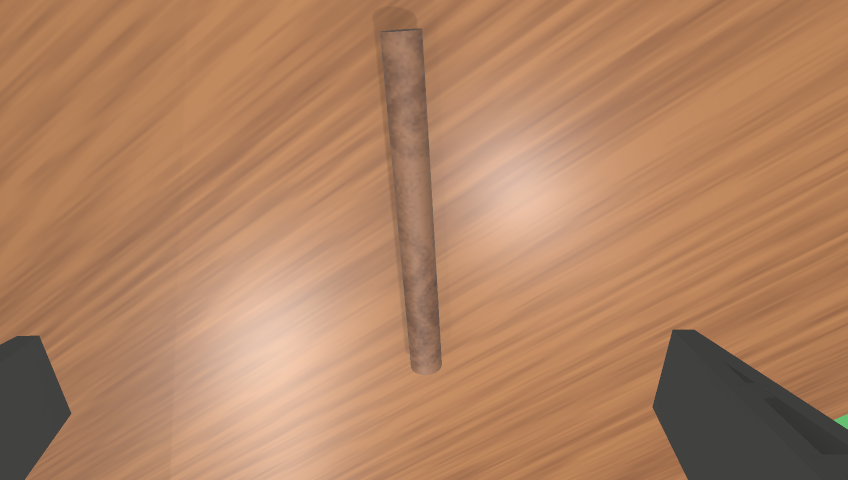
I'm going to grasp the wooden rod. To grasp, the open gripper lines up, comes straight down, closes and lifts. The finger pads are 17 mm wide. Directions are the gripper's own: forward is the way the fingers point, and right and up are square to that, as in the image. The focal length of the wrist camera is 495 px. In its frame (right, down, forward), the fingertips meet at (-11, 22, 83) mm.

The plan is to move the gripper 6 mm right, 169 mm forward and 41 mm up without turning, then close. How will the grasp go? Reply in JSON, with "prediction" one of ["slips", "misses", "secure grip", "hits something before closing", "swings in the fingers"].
{"prediction": "secure grip"}

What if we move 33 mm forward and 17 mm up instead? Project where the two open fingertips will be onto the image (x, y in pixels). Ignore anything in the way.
(132, 206) and (609, 202)

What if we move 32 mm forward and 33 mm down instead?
(181, 391) and (579, 387)

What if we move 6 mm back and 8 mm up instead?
(10, 364) and (691, 357)

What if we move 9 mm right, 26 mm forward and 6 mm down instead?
(183, 316) and (644, 311)
